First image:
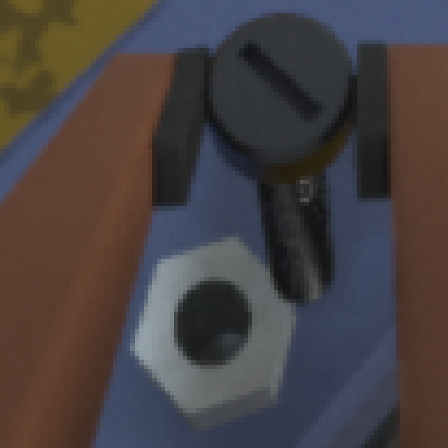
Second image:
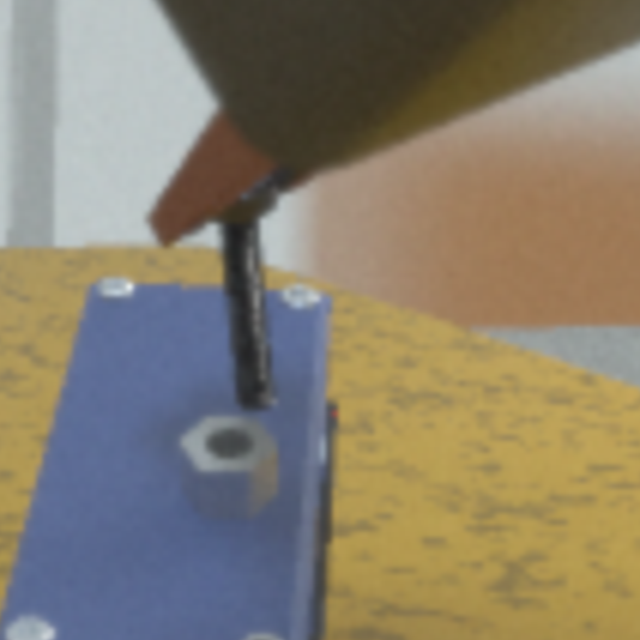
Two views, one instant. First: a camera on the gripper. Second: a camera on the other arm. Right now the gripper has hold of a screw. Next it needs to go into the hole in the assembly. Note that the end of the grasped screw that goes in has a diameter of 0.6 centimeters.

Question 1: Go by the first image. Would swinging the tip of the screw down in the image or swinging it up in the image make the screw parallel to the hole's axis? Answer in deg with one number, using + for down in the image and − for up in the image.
-6.9

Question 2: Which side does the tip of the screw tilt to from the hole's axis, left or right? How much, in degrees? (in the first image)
0.9° right

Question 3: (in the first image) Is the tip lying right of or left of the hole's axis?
Right

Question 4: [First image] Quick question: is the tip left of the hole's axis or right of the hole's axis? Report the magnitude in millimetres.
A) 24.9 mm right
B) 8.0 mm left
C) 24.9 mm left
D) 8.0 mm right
D

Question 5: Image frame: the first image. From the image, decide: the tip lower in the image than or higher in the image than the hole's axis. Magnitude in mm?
3.9 mm higher
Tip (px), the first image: (302, 271)
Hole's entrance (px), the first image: (212, 322)
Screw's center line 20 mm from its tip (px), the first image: (291, 177)
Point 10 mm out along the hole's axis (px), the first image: (202, 295)
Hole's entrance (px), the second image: (229, 443)
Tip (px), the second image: (255, 402)
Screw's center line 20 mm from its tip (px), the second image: (244, 284)
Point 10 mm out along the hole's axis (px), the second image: (228, 388)
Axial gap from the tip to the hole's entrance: 1.6 mm
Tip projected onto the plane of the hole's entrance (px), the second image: (255, 410)
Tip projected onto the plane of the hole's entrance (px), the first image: (303, 275)

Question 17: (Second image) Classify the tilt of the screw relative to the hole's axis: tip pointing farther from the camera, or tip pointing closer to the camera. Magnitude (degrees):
4.9° closer

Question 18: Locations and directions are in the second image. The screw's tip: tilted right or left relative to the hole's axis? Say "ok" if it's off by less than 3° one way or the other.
Right
